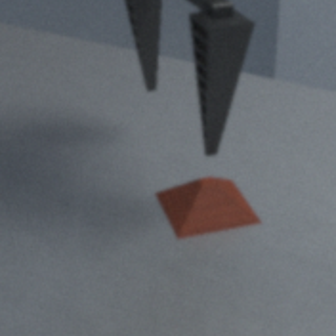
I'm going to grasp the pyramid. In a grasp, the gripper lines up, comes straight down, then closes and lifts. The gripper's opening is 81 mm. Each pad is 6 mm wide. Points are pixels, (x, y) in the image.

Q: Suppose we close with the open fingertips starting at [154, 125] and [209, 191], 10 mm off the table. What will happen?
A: A finger hits the pyramid on the way in.
